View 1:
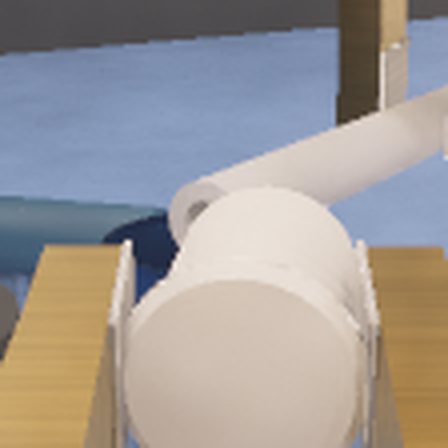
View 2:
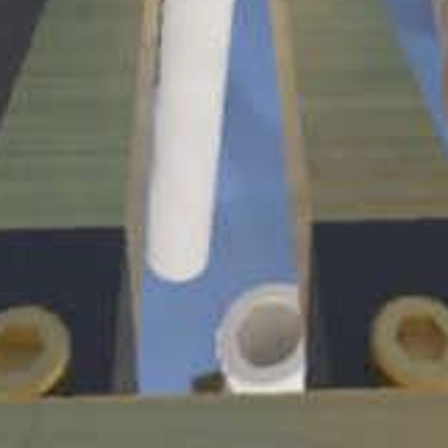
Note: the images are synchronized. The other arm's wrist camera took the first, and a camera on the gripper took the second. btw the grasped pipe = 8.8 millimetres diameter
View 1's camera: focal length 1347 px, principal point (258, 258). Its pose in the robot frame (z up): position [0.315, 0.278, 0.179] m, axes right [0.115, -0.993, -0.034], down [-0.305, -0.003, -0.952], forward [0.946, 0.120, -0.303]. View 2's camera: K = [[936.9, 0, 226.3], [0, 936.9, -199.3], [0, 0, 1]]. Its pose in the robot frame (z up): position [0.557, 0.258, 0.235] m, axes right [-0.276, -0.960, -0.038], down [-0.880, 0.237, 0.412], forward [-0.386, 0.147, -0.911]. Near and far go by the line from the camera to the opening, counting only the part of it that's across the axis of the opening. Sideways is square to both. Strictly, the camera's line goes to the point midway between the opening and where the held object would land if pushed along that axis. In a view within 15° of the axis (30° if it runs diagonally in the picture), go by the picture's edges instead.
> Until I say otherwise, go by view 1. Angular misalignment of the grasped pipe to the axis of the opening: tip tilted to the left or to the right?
Left
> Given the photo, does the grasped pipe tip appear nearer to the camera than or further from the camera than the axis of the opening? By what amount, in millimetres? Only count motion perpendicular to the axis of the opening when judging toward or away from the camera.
Further, 3.8 mm
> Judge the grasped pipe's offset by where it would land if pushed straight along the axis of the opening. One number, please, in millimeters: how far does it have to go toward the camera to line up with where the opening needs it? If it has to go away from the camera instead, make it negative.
+3.8 mm
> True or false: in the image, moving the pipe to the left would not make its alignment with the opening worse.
False
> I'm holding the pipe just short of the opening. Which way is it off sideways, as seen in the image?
Left.
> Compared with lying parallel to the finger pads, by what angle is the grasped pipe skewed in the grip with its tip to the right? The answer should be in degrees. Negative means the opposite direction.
-5
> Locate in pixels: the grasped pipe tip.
(204, 221)
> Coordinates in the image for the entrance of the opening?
(267, 271)
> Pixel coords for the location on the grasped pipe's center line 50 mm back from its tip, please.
(383, 144)
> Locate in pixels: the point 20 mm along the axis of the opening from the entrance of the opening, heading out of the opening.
(283, 205)
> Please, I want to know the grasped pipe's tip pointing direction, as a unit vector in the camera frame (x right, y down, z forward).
[-0.46, 0.24, -0.86]
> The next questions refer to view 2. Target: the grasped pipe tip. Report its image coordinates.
(177, 254)
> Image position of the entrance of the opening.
(268, 331)
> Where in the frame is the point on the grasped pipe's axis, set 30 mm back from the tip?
(191, 85)
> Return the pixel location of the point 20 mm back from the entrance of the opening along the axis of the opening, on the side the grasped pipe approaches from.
(228, 243)
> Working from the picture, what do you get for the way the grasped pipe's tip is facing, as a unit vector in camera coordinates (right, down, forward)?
[-0.08, 0.93, 0.37]
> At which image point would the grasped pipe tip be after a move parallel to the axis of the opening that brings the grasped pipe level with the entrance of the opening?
(215, 333)
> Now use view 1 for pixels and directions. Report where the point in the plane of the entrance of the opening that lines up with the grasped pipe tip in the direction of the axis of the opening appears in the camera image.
(179, 283)
